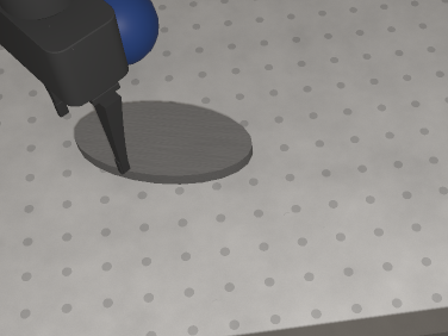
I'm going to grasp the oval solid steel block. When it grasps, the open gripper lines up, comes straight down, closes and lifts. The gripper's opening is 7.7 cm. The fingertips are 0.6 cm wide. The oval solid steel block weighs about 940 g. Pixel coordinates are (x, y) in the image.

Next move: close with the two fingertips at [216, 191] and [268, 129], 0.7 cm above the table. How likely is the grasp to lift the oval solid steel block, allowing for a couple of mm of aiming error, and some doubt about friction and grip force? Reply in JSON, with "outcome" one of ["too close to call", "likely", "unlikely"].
{"outcome": "unlikely"}
